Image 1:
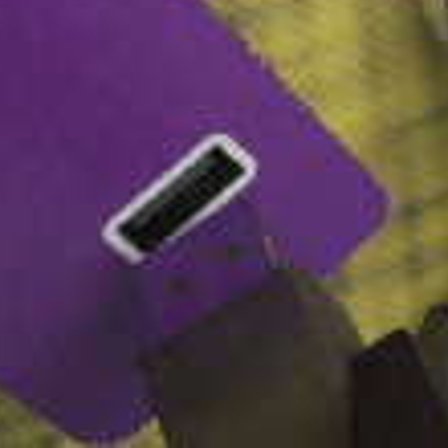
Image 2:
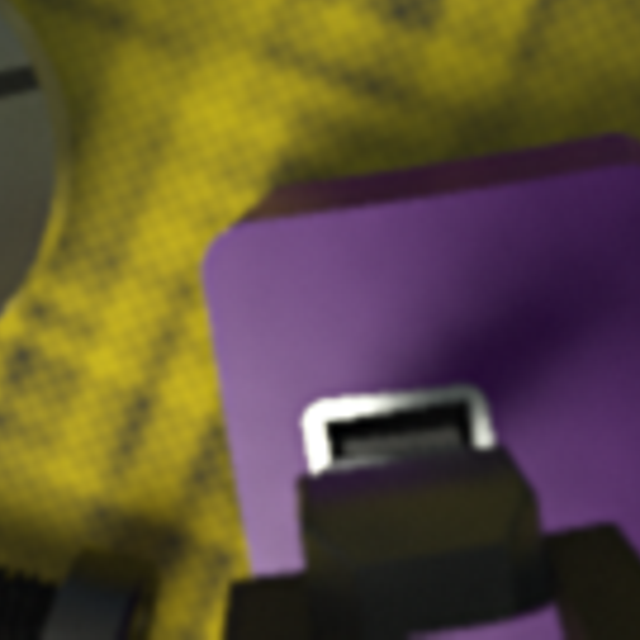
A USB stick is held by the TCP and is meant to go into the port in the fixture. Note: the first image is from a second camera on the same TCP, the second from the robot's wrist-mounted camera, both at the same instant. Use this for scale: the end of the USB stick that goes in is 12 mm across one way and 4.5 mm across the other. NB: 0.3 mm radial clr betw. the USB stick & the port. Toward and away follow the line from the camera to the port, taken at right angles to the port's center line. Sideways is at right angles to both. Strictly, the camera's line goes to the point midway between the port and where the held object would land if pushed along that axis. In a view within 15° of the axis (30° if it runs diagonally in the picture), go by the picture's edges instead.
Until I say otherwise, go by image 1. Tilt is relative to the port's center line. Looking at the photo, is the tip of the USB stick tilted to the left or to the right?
To the right.

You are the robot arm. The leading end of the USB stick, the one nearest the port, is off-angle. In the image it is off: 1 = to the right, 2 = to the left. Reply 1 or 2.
1

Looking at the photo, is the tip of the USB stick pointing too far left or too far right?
It's pointing too far right.

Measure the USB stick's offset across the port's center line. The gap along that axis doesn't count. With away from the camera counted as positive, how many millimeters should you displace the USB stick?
1.5 mm

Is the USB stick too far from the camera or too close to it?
Too close to the camera, by 1.5 mm.

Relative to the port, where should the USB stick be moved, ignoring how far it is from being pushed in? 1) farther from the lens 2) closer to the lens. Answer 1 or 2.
1

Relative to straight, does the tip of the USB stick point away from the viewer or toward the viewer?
toward

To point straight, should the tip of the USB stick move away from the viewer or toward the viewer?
away
